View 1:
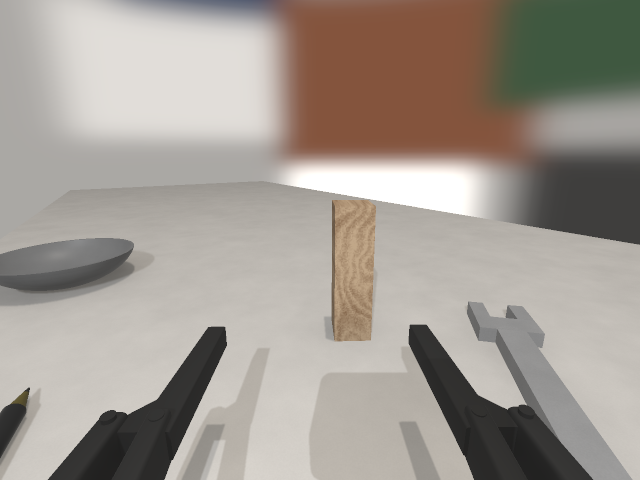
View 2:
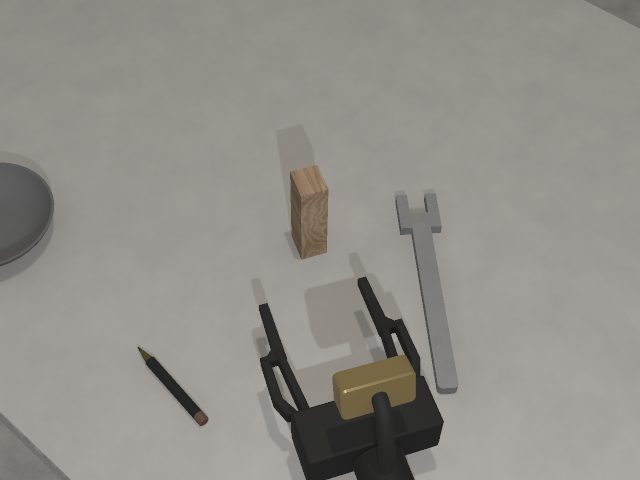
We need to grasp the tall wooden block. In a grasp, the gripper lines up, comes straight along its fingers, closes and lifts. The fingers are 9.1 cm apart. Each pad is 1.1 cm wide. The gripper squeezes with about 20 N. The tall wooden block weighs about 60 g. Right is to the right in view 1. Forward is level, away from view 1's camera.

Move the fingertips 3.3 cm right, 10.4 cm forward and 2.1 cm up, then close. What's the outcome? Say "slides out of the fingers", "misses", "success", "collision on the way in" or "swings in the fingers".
success

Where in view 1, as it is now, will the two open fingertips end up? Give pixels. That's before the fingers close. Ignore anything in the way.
[302, 241] and [416, 240]

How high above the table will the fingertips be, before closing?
7.3 cm

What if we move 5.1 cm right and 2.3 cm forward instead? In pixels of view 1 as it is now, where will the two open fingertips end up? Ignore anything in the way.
[328, 314] and [488, 312]

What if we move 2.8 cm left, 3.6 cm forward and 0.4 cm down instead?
[197, 310] and [346, 308]

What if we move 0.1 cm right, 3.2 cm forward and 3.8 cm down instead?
[247, 362] and [392, 360]

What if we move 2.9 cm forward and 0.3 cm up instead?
[239, 303] and [395, 302]

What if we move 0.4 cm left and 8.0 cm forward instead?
[250, 277] and [374, 276]

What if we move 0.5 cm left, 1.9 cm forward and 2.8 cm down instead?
[230, 362] and [388, 360]

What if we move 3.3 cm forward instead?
[241, 306] and [394, 305]
